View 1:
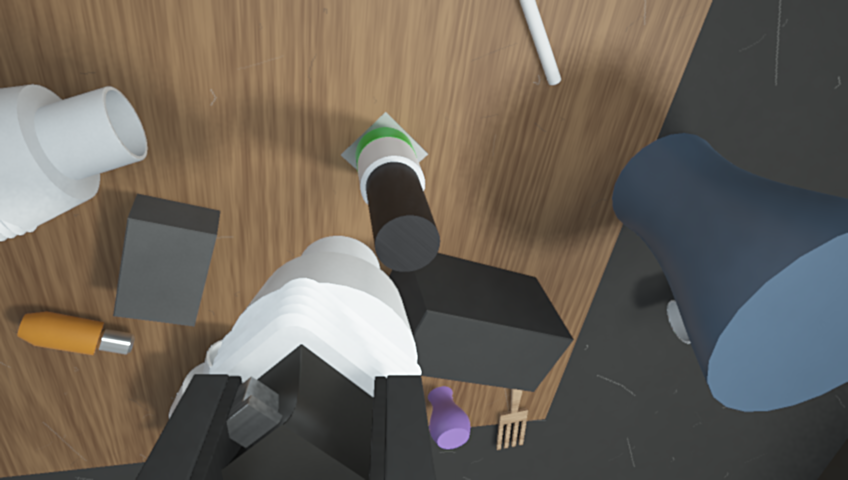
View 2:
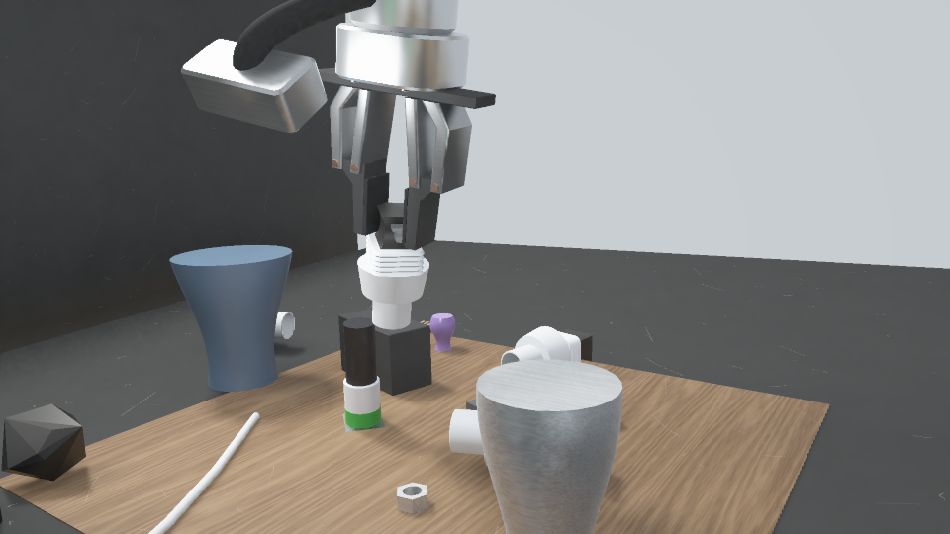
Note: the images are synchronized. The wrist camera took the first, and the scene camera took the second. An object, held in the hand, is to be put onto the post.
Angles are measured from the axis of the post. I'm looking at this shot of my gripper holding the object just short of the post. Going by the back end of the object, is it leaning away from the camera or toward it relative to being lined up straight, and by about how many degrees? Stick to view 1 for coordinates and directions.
Toward the camera, 4°

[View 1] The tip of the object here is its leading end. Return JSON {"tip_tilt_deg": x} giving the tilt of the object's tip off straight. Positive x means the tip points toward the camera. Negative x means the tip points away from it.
{"tip_tilt_deg": -4}

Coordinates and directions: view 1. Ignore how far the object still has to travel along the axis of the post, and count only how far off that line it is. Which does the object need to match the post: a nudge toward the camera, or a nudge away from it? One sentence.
It needs a nudge toward the camera.

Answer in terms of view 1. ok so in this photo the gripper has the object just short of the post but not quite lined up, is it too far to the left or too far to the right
too far to the left

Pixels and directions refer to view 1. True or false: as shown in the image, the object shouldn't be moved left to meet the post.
True

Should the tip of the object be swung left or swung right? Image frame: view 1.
It should be swung left.

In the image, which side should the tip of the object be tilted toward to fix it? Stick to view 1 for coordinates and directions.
Left
